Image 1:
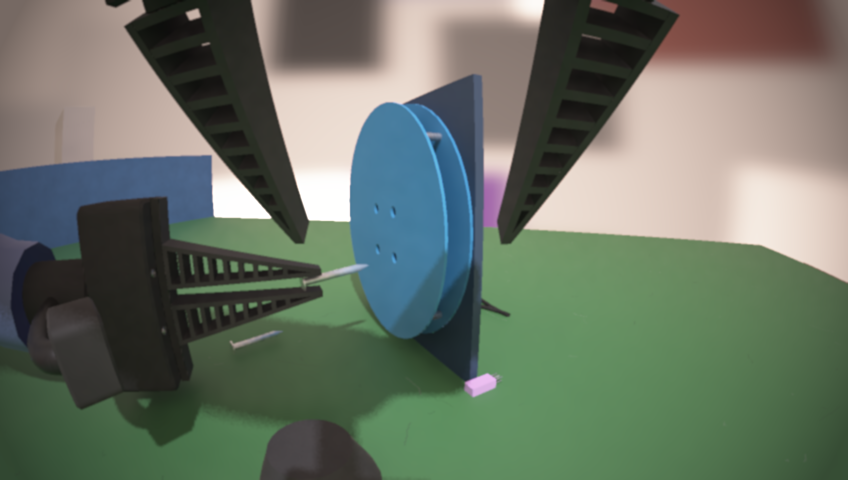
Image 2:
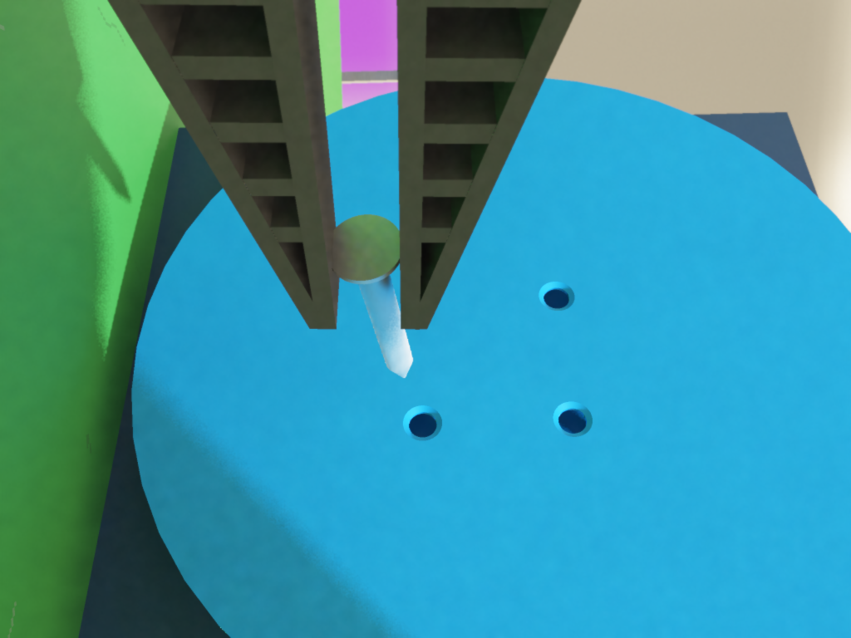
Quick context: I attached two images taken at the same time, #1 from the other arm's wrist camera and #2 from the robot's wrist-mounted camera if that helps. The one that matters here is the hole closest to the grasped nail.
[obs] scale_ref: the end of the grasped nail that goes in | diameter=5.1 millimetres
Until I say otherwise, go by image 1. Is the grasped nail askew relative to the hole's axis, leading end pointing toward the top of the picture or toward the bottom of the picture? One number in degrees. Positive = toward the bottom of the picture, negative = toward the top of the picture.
-6

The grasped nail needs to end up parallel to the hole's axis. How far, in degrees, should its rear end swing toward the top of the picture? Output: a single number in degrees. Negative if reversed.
6

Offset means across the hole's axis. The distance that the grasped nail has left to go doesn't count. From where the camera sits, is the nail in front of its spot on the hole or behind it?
behind

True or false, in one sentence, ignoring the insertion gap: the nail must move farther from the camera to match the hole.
False, it must not move farther from the camera.

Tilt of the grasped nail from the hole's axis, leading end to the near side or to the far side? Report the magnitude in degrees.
5° to the far side

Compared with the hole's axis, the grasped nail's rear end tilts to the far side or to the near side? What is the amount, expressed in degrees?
5° to the near side
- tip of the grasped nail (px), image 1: (368, 265)
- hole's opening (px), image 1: (394, 257)
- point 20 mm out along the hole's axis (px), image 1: (367, 260)
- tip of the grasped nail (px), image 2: (403, 376)
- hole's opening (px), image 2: (422, 422)
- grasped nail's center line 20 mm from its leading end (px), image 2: (390, 331)
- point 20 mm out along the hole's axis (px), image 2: (420, 376)
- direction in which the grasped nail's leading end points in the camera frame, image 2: [0.10, 0.45, 0.89]
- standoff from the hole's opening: 19.3 mm
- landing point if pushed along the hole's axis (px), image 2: (407, 420)
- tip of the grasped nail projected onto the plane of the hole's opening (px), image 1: (394, 261)
